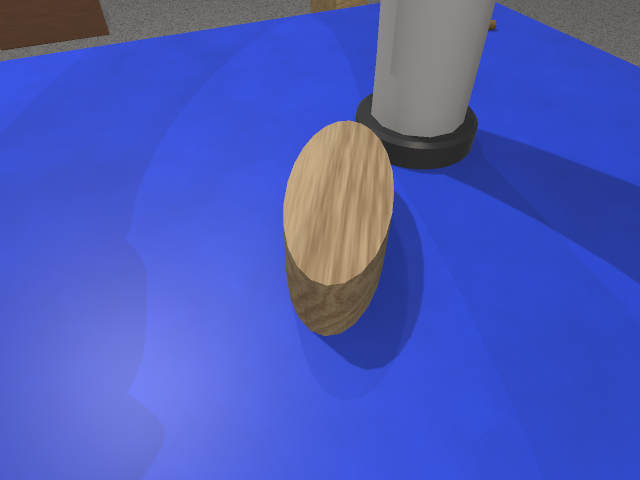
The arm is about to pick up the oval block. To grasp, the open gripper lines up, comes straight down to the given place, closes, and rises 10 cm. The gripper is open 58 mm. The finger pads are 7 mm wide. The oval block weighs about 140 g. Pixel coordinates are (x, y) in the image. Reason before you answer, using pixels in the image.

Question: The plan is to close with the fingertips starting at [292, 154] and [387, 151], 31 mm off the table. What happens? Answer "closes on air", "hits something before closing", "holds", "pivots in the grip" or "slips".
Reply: Way in: clear.
The fingers overlap it by 8 mm from their tips.
Width at the pads: 46 mm
Once gripped, the pads press on it about 20° from head-on.
Weight: about 140 g
Center of mass: [338, 213], 43 mm horizontally from the middle of where it's gripped
The pads can hold that.
Answer: holds
